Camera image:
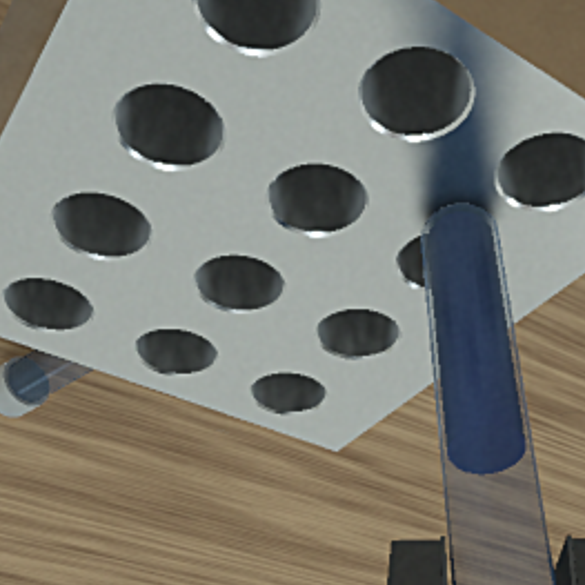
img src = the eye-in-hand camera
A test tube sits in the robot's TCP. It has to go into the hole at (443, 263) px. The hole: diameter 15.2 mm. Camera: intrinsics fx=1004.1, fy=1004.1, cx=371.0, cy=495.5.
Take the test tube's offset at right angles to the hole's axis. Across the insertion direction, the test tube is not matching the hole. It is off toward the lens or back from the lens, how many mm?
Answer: Toward the lens, 8.7 mm.
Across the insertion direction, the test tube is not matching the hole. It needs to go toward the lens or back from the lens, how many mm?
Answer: Back from the lens, 8.7 mm.
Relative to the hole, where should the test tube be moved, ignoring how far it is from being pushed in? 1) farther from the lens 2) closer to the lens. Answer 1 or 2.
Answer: 1
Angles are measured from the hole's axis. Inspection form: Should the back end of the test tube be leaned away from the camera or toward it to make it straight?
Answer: The back end should be leaned 10° away from the camera.
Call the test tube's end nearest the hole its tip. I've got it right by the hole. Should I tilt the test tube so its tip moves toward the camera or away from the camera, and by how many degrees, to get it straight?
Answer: Tip toward the camera, 10°
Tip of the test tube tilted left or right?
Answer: Left
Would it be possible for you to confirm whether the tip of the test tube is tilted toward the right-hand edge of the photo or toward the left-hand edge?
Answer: It is tilted toward the left-hand edge.
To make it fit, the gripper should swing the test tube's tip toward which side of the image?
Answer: Right
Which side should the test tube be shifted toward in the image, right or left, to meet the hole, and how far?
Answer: Left, 2.9 mm
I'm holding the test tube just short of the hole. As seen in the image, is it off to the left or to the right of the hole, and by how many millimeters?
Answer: To the right, 2.9 mm
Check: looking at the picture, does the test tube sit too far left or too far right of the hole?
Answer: Too far right
